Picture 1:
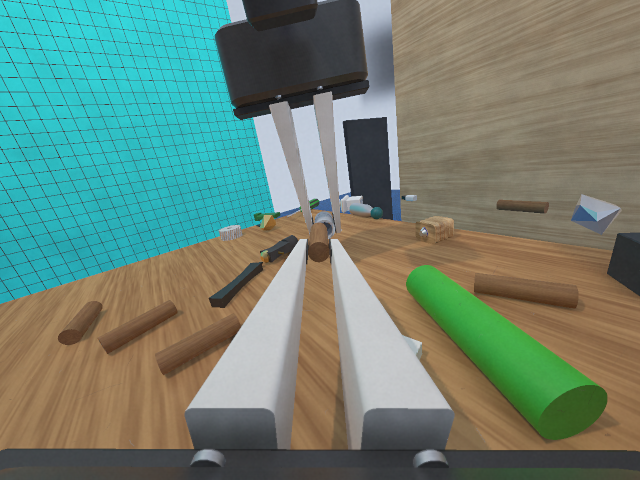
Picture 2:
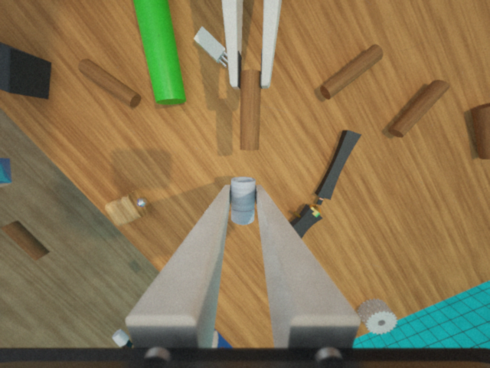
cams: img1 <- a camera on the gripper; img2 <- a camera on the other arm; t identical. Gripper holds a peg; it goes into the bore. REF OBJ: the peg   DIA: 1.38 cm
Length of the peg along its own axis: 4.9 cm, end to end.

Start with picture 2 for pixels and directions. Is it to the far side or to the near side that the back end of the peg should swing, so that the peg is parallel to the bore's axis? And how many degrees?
2° to the far side
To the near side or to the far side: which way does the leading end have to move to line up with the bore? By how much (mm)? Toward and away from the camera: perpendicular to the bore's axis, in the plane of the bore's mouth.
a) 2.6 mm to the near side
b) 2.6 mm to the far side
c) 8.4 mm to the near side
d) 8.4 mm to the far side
d
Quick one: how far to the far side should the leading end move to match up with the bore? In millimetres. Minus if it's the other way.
+8.4
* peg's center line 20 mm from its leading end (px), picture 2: (250, 120)
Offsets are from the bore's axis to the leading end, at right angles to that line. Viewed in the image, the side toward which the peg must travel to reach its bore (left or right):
Left
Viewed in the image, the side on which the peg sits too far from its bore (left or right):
Right
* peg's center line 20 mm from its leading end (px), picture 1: (318, 237)
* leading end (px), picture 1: (318, 230)
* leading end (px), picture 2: (249, 149)
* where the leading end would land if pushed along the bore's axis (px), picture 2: (248, 182)
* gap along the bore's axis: 24.8 mm
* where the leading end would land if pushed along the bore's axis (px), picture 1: (318, 222)
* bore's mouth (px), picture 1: (324, 230)
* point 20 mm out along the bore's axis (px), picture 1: (325, 237)
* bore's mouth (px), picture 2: (243, 179)
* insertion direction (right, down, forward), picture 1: [0.00, -0.34, 0.94]
